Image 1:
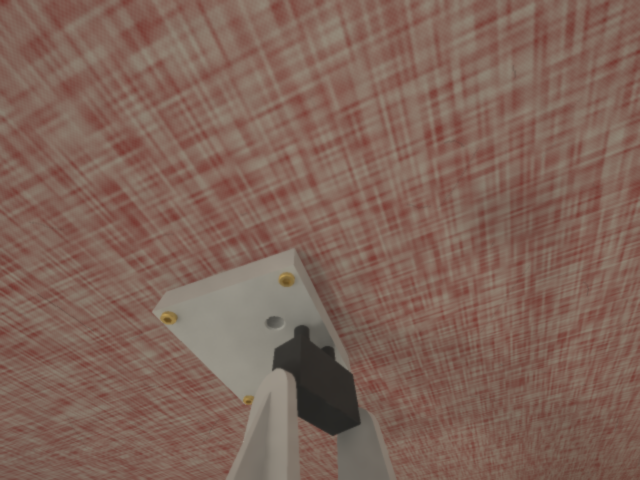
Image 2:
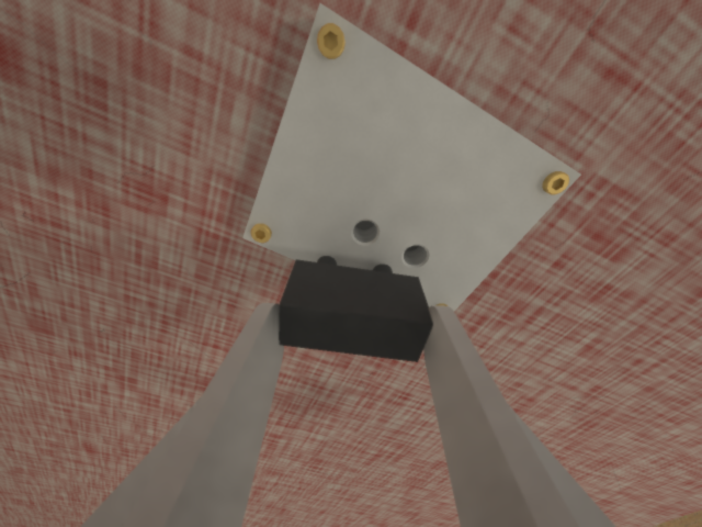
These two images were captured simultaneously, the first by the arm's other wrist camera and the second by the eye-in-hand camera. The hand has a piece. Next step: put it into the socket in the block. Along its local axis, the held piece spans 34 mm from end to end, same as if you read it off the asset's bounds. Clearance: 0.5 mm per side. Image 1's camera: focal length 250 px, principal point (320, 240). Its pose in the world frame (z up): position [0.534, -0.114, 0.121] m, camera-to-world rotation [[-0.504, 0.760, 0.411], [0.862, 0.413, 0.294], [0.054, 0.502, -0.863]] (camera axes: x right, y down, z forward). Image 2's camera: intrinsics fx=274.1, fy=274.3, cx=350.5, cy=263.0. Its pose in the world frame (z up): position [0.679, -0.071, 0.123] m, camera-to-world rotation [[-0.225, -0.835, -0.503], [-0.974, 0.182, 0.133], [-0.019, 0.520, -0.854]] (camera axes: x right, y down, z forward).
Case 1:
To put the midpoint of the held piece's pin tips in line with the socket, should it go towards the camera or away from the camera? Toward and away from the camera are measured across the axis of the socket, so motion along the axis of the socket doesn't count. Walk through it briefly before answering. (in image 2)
Image 2: leading end at (354, 267), socket at (390, 244)
Image 1: leading end at (314, 340), socket at (283, 336)
Let g be the gap along the axis, d the offset away from image 2's camera, and s the offset to the right in image 2
s ≈ -13.9 mm
In image 2 it looks 5.2 mm out along the axis: 0.47 g + 0.87 d + 0.13 s = 5.2
In image 1 it looks 0.9 mm out along the axis: 0.78 g - 0.55 d - 0.3 s = 0.9
Solving: g = 1.1 mm, d = 7.5 mm
=> Towards
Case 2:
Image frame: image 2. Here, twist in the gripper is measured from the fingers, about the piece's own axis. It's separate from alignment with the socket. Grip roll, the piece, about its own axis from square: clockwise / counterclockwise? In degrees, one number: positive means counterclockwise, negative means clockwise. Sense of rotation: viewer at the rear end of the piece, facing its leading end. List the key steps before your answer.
Across its leading end, its midline runs from (317, 262) to (391, 272)
Square in the fingers, that would run from (317, 267) to (392, 268)
So it's rolled about 9° clockwise
=> -9
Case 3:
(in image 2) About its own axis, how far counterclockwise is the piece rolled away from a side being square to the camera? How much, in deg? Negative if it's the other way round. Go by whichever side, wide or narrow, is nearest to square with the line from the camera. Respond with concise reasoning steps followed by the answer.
Across its leading end, its midline runs from (317, 262) to (391, 272)
Square to the camera, that would run from (317, 267) to (392, 268)
So it's rolled about 9° clockwise
=> -9
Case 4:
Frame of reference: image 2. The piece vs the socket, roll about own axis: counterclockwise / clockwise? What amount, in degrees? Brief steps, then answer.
Across its leading end, its midline runs from (317, 262) to (391, 272)
Matched to the socket, that would run from (320, 252) to (387, 281)
So it's rolled about 18° counterclockwise
=> 18° counterclockwise
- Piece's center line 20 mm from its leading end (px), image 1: (316, 378)
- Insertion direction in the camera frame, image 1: [-0.05, -0.50, 0.86]
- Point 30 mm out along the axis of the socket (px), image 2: (402, 297)
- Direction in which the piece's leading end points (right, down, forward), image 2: [0.02, -0.52, 0.85]
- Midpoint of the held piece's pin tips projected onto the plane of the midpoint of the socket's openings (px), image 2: (354, 266)
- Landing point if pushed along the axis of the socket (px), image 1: (314, 338)
